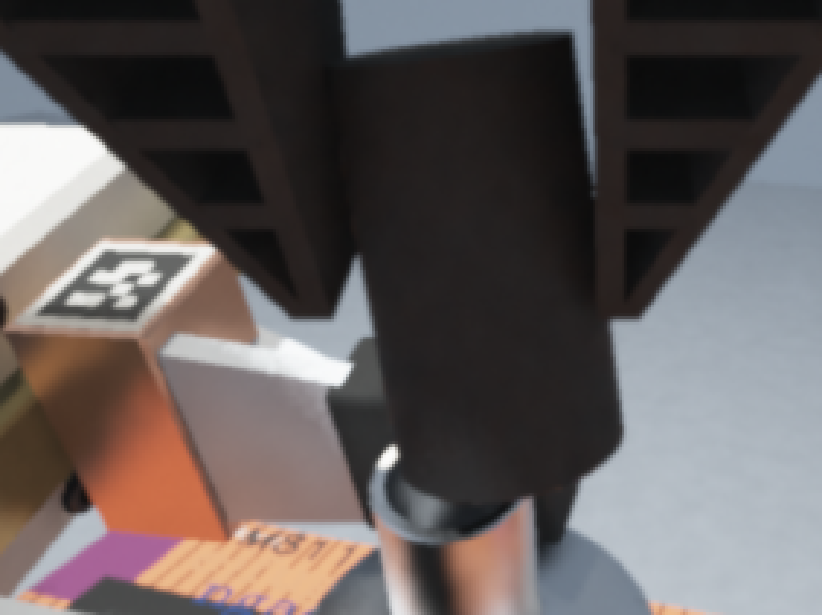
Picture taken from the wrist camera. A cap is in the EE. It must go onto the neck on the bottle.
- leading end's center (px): (513, 446)
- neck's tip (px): (450, 476)
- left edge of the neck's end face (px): (369, 488)
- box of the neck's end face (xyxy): [369, 419, 530, 541]
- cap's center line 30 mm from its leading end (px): (453, 71)
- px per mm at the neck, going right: 12.5
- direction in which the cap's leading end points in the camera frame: [0.12, 0.96, 0.25]
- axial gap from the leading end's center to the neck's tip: 0.0033 m
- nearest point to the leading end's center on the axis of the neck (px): (446, 447)
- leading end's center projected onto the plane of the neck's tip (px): (515, 475)
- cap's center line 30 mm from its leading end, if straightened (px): (485, 111)

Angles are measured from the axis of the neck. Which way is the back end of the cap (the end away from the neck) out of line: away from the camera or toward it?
Away from the camera

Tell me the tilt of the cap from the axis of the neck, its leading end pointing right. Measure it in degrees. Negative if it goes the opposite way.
3

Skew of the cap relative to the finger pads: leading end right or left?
right
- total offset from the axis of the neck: 0.0052 m
